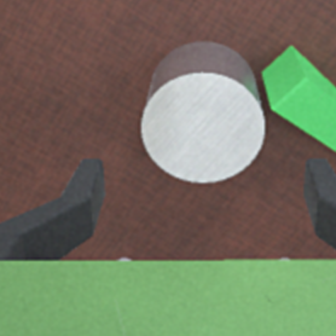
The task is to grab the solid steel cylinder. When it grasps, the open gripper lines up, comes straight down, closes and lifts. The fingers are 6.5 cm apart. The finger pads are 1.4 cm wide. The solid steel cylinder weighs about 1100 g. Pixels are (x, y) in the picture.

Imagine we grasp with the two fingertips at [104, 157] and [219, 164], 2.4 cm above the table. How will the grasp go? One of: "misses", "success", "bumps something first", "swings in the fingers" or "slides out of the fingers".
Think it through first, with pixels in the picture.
Way in: a finger hits the solid steel cylinder at [228, 177].
Answer: bumps something first
